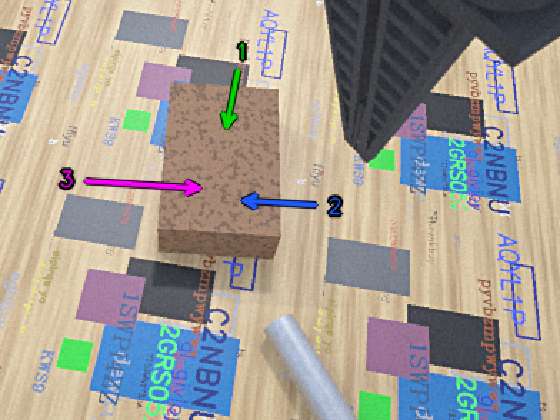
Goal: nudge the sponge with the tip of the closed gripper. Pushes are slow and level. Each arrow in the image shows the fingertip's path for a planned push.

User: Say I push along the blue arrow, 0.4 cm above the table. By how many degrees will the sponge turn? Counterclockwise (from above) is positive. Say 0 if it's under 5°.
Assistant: -15
